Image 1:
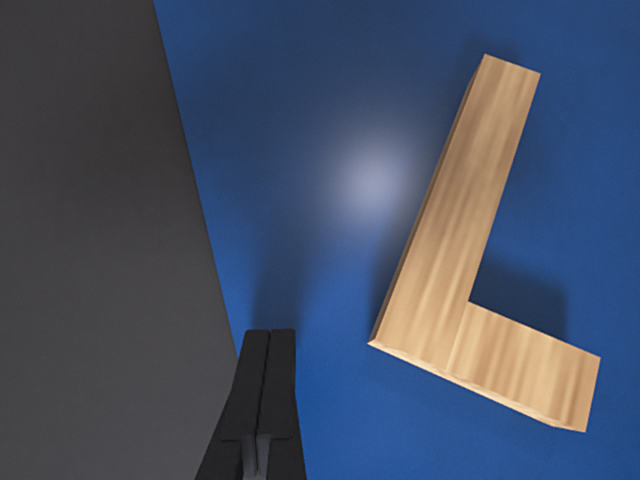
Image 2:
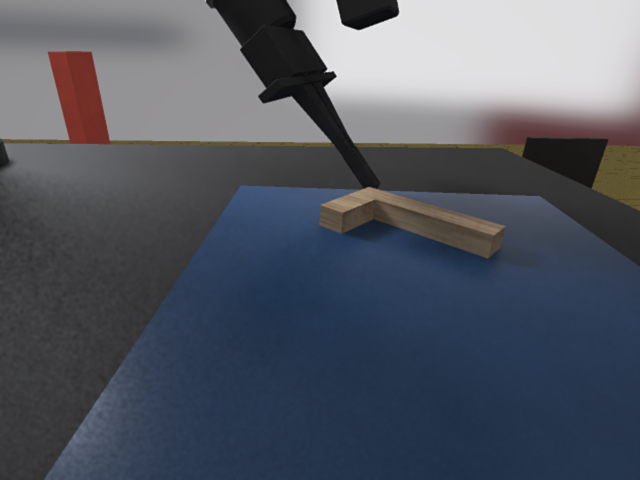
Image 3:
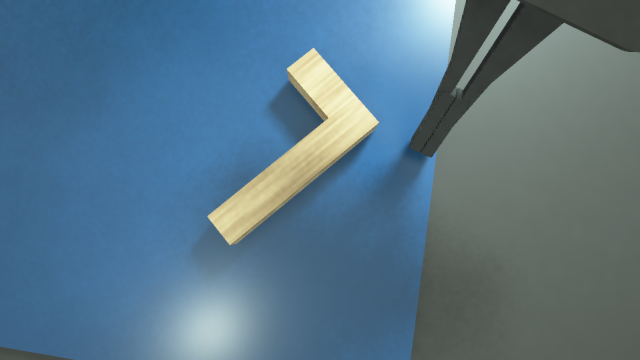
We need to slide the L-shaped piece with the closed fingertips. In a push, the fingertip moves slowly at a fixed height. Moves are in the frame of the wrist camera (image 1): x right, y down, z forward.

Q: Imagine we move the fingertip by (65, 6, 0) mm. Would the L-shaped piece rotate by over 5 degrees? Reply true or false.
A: true
